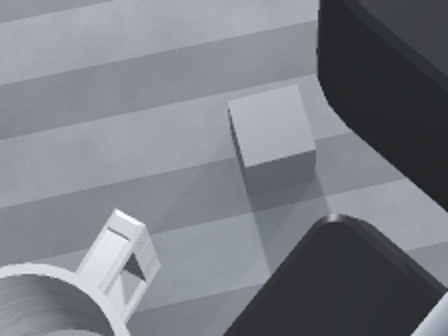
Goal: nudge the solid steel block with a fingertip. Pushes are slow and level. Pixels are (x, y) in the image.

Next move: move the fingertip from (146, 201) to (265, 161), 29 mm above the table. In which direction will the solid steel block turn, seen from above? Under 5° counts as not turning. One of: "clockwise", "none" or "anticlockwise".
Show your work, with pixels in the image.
In the image, it goes mostly right.
The center of mass is at (271, 141). Projected to the push's height, it's at (271, 131).
The push's line passes below the center of mass.
Pushing right, below the center of mass, turns it counterclockwise.
Answer: anticlockwise
